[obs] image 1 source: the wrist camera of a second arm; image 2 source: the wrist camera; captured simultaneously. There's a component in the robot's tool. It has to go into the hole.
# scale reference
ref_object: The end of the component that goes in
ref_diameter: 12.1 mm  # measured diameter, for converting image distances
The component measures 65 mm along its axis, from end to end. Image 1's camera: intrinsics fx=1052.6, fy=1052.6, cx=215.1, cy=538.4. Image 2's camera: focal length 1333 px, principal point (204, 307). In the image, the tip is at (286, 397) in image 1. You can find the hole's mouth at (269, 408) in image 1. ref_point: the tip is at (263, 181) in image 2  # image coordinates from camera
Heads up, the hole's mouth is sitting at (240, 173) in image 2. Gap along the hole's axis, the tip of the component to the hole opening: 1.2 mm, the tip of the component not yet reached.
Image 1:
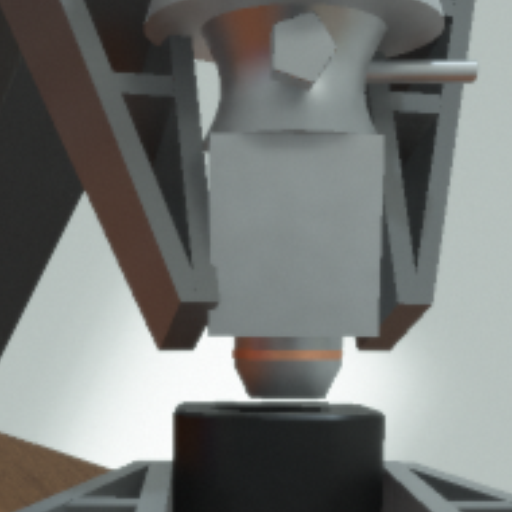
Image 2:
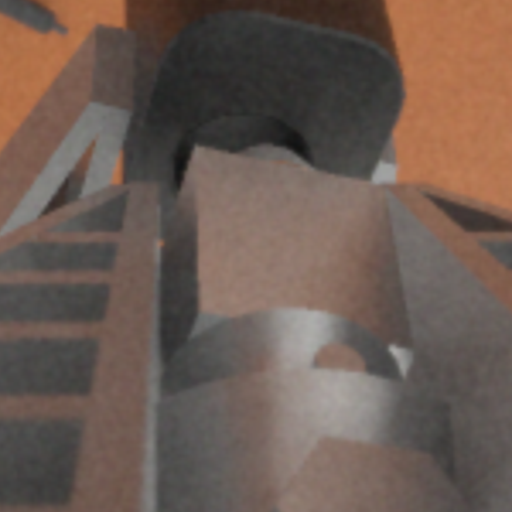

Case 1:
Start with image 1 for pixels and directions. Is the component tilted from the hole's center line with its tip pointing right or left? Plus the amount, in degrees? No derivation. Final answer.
0°

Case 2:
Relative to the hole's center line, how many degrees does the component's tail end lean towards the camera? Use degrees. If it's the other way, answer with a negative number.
1

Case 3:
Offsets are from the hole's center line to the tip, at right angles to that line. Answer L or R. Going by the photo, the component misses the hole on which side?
R

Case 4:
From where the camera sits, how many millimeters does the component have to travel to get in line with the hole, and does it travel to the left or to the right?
1.9 mm, to the left
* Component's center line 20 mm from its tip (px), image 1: (289, 210)
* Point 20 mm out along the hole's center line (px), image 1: (272, 221)
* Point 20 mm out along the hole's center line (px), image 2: (253, 323)
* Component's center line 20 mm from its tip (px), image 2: (275, 336)
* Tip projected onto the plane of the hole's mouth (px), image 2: (262, 173)
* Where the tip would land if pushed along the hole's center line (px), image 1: (286, 408)
